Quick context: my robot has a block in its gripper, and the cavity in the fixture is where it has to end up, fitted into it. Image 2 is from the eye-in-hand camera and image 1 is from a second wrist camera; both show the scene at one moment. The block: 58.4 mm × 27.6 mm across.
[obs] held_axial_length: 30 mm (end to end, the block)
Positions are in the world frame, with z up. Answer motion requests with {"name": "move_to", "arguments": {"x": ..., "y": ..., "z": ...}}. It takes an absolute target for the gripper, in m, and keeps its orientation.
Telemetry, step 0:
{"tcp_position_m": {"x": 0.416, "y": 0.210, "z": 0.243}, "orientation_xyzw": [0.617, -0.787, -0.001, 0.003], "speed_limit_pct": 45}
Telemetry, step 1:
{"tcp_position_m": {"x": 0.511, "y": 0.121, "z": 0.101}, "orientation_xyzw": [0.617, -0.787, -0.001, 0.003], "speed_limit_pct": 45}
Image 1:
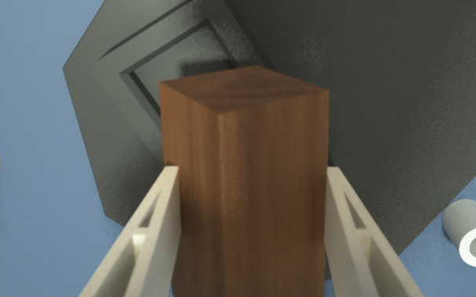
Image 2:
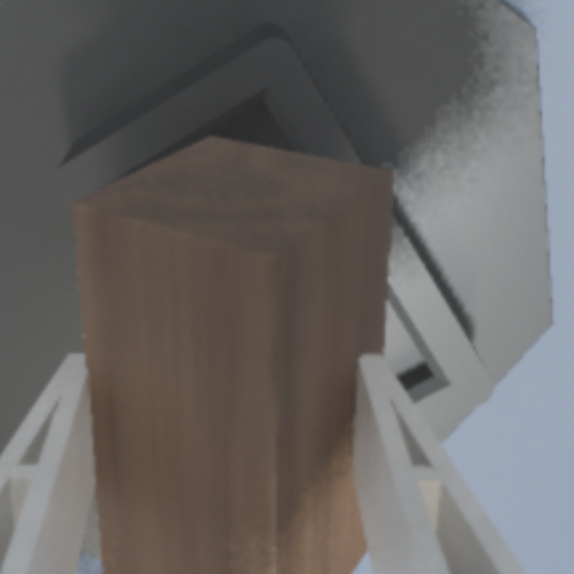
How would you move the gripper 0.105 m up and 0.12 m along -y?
{"name": "move_to", "arguments": {"x": 0.511, "y": 0.001, "z": 0.206}}

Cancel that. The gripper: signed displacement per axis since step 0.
{"x": 0.095, "y": -0.089, "z": -0.142}

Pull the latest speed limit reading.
45%
